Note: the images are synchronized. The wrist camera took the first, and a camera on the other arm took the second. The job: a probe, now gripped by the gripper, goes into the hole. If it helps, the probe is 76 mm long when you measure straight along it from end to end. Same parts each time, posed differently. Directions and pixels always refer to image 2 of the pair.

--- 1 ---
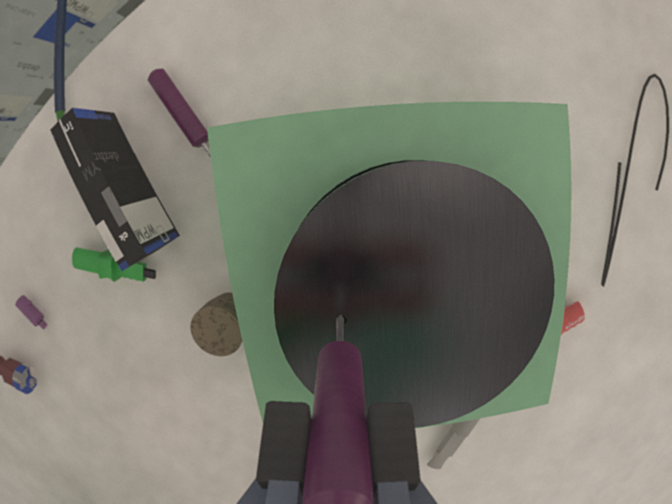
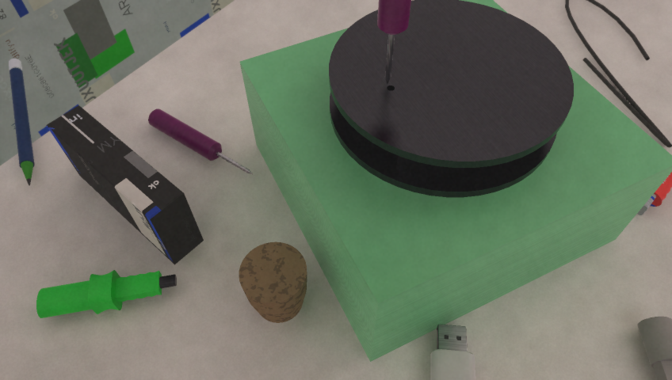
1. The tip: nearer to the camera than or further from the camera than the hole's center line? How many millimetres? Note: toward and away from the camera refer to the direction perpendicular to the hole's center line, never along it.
further, 2 mm

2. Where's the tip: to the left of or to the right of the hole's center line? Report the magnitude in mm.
left, 2 mm

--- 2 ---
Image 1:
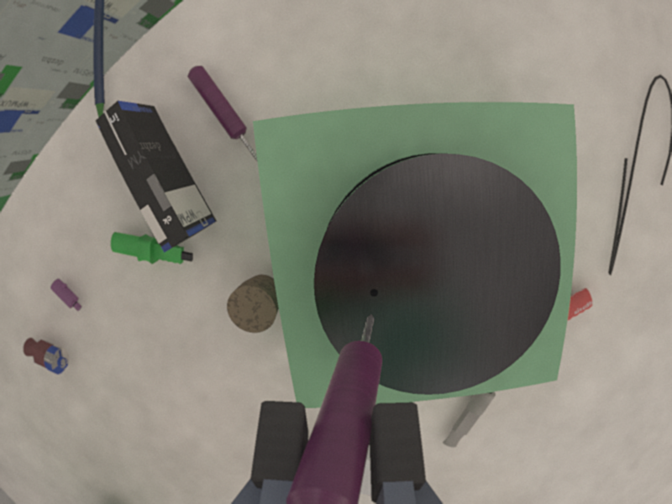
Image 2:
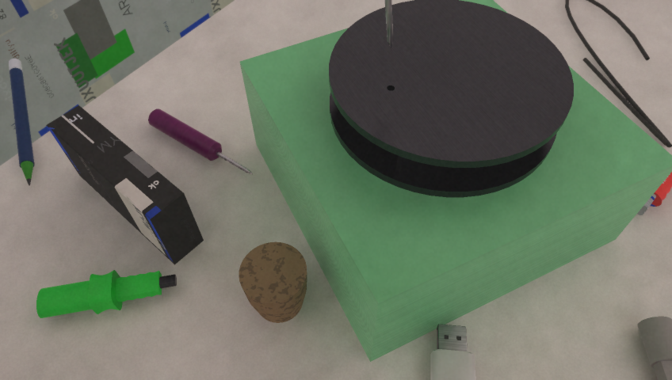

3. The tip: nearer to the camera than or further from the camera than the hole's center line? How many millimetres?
nearer, 1 mm

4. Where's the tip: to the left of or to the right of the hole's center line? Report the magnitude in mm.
left, 1 mm
